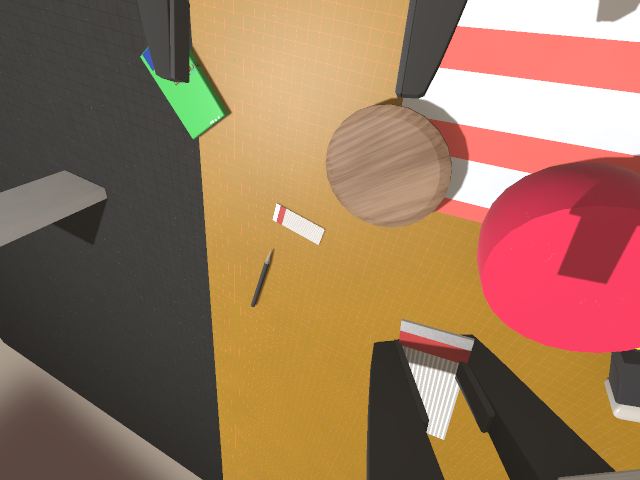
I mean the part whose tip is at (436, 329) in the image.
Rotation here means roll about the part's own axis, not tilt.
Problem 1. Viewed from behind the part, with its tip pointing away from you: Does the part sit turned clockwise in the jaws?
no
